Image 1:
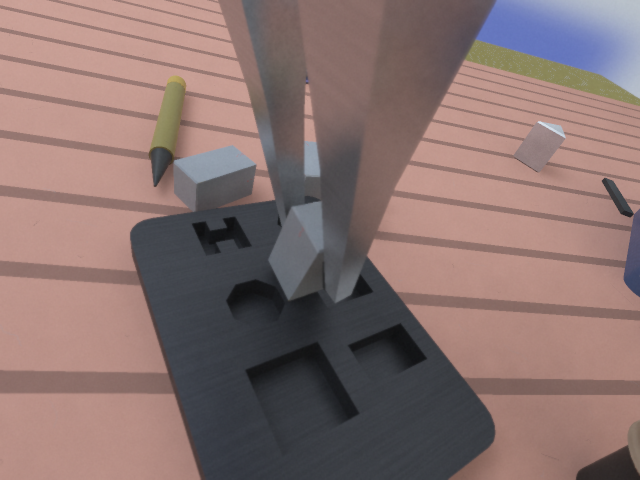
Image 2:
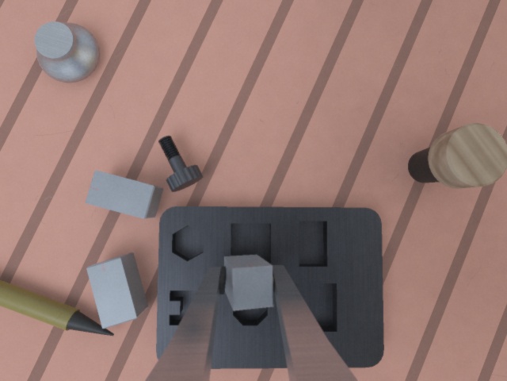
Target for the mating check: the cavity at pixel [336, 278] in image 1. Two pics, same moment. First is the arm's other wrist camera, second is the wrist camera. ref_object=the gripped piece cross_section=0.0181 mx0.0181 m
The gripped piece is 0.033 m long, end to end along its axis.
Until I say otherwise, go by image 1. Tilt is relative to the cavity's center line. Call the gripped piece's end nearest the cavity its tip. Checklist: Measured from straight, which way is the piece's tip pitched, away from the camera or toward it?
The tip is pitched 7° away from the camera.
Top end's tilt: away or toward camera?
toward
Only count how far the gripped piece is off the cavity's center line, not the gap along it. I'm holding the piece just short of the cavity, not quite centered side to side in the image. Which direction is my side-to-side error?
Leftward.
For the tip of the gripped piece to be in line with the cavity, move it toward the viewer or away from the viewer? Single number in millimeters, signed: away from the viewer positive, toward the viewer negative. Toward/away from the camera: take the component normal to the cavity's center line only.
7
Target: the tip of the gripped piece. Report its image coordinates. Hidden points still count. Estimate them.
(298, 274)
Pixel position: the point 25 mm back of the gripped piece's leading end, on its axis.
(320, 236)
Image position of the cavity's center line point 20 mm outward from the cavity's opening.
(352, 243)
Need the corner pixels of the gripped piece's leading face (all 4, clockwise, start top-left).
(270, 261), (307, 251), (326, 286), (289, 299)
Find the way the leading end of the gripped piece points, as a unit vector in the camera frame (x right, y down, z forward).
[-0.34, 0.57, 0.75]
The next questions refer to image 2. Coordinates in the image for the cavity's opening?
(250, 243)
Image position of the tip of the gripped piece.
(240, 272)
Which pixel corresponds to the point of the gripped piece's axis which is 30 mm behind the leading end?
(252, 286)
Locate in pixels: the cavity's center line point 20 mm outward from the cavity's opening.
(251, 248)
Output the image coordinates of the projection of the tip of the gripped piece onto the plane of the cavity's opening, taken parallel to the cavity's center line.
(240, 271)
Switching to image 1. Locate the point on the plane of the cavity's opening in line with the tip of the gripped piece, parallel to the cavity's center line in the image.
(297, 277)
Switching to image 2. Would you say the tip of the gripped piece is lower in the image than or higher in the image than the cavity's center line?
lower
